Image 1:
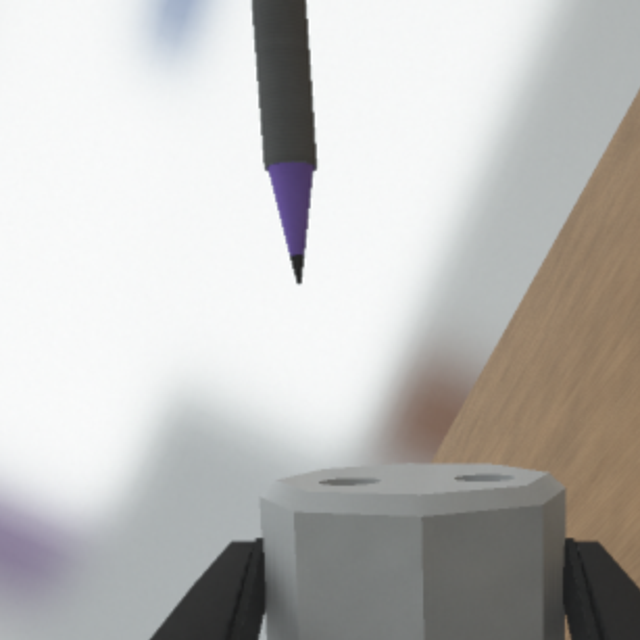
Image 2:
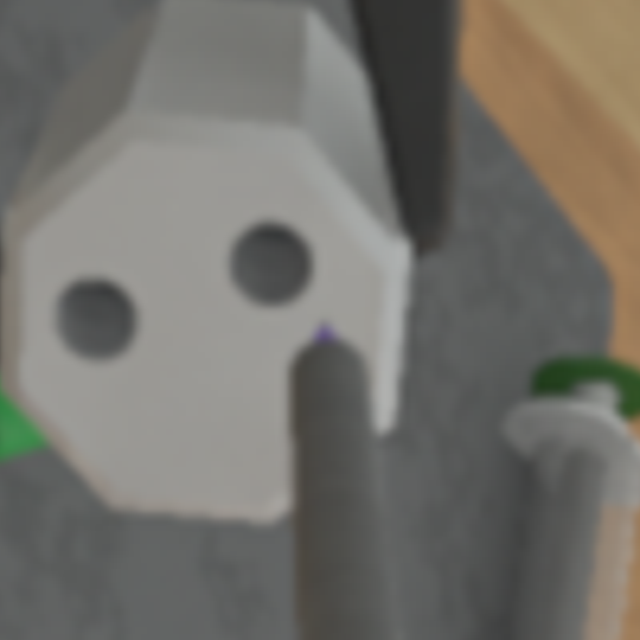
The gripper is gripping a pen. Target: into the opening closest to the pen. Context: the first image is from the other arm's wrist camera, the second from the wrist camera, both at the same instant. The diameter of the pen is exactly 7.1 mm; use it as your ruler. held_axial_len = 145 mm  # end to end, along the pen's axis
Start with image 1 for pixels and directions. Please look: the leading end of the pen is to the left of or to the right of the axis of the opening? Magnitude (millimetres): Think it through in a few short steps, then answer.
Leading end at (299, 284), opening at (350, 481)
Gap along the axis ≈ 26.6 mm
Pushed straight in, it lands at (307, 482)
Its miss has a component of 42.8 px to the left
Scale that way ≈ 7.29 px/mm
Offset = 42.8 / 7.29 = 5.9 mm
So: Left, 5.9 mm

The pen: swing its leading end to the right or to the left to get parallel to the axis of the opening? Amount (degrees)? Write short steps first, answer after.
Leading end at (299, 284)
30 mm back along its center line: (282, 45)
If it were straight, that would be at (289, 44)
The difference has a component of 7.4 px to the left
At about 7.88 px/mm, that's 7.4 / 7.88 = 0.9 mm
Its tail end leans asin(0.9 / 30) = 2° that way, so its leading end points to the right
So: Left, 2 deg

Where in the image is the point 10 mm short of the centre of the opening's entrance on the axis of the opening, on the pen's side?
(347, 408)

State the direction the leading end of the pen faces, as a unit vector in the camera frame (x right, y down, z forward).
[0.05, 0.99, 0.13]

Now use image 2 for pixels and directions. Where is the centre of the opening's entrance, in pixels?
(271, 265)

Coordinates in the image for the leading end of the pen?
(324, 326)

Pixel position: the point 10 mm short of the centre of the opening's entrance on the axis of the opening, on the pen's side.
(268, 293)

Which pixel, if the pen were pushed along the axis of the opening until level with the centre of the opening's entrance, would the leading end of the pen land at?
(327, 248)
